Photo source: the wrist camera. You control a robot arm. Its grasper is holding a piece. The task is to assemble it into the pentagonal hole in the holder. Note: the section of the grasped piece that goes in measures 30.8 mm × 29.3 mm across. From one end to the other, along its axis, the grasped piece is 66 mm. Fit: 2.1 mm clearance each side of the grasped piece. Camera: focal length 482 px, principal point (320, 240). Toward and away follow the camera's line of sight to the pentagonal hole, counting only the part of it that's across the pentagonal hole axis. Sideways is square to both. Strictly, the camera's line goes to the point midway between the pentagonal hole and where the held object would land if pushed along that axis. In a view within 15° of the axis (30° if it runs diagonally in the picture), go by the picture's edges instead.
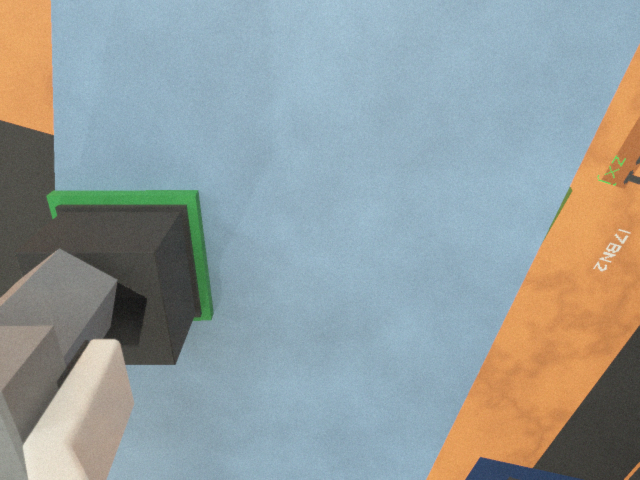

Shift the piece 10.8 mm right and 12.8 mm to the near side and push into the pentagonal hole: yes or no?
No. That move goes the wrong way. Move the piece 10.8 mm right and 12.8 mm to the far side. Then guide it straight in.
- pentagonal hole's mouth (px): (99, 312)
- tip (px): (71, 293)
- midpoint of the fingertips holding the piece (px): (2, 374)
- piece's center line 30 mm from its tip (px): (19, 357)
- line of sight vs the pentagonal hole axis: 42 degrees
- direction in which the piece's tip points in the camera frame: [0.00, -0.46, 0.89]
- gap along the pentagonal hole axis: 13.1 mm
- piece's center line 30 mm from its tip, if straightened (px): (19, 356)
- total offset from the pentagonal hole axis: 16.7 mm
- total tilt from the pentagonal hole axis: 0 degrees
